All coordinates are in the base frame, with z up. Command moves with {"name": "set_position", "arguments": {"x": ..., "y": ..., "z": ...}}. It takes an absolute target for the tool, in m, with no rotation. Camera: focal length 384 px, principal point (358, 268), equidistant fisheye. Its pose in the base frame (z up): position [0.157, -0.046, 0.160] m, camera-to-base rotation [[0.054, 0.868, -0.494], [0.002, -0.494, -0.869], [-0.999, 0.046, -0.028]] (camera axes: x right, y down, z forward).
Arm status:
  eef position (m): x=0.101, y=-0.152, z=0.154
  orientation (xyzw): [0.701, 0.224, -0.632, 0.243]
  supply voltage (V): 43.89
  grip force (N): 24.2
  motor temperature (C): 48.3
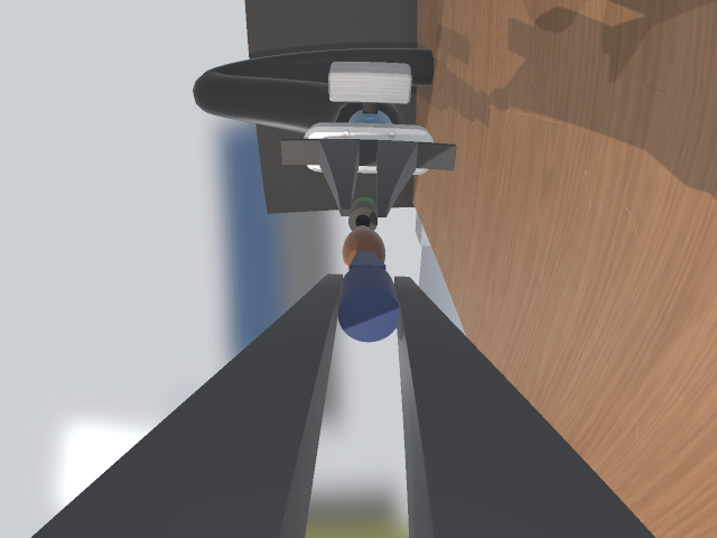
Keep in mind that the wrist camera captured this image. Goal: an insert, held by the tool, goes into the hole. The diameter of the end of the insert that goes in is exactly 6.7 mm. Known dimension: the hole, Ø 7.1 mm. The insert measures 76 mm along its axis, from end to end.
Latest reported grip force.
24.2 N

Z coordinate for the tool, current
0.154 m

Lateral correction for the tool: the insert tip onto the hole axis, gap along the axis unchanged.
{"name": "set_position", "arguments": {"x": 0.100, "y": -0.151, "z": 0.154}}
